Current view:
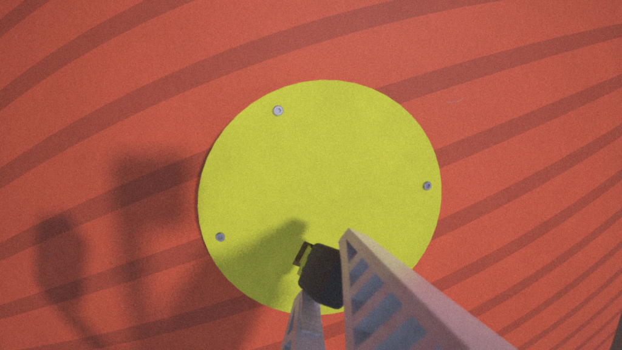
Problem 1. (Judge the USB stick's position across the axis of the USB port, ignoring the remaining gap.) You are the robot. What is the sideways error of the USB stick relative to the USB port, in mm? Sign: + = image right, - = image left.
+1 mm

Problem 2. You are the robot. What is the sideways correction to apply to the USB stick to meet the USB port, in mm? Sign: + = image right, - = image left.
-1 mm

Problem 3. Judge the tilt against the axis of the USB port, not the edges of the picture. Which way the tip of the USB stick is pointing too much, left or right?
It points too much to the left.

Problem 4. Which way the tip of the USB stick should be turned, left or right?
It should be turned to the right.

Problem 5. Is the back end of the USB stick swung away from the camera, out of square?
No

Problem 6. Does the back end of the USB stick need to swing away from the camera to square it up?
Yes

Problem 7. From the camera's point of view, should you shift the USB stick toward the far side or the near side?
The far side

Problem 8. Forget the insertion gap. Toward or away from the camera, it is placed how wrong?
Too much toward the camera
